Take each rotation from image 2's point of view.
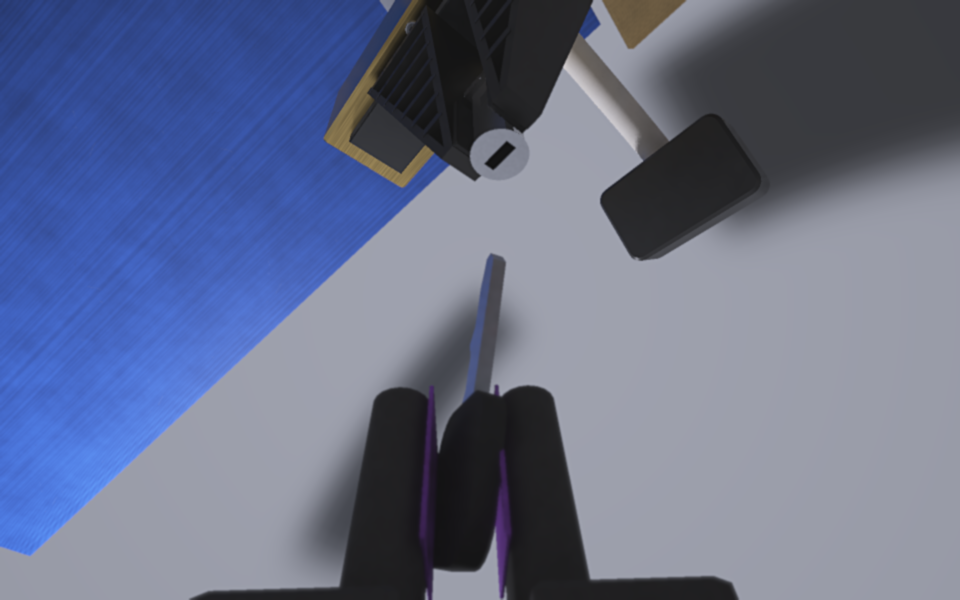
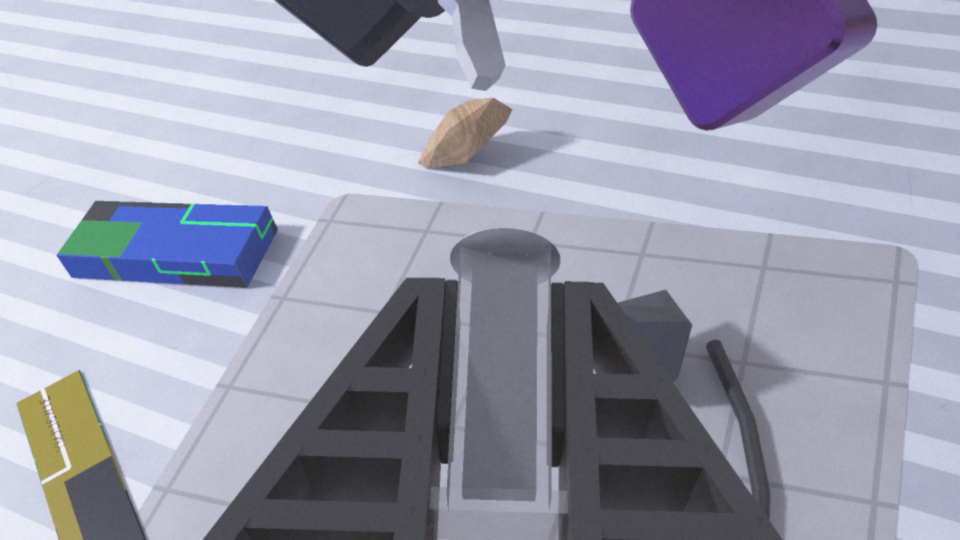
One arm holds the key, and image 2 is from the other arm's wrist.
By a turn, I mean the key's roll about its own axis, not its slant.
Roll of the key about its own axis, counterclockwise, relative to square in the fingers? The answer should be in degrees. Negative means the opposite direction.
+17
